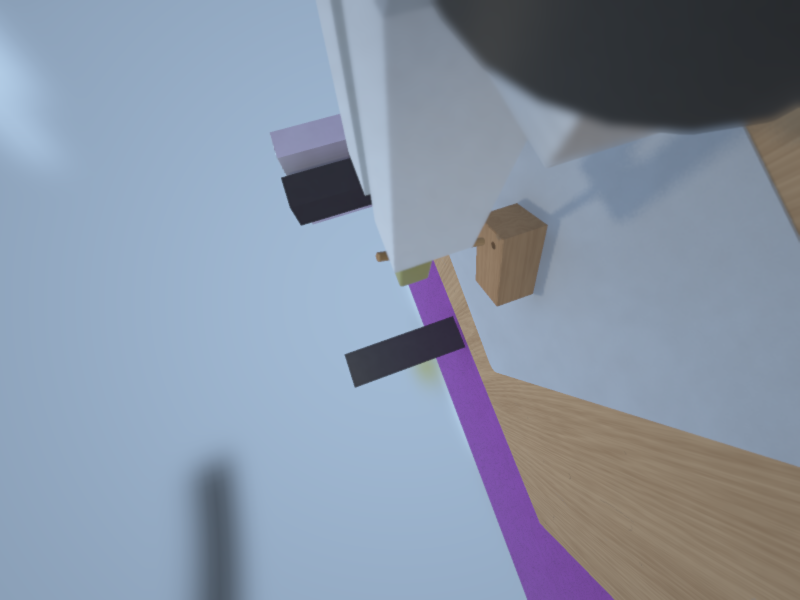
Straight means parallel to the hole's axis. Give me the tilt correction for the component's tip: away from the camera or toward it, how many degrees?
Toward the camera, 20°

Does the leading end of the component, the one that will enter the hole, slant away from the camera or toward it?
away

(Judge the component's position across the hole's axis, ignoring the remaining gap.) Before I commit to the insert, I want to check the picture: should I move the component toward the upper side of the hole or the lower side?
Move it toward the lower side in the picture.

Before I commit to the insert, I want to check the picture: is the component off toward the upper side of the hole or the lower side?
It's off toward the upper side in the picture.

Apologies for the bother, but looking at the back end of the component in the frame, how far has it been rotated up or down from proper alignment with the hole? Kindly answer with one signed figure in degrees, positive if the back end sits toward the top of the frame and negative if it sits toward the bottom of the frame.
+7°

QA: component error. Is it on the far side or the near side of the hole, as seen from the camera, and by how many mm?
Near side, 5.2 mm

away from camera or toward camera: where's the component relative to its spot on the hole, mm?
toward camera, 5.2 mm
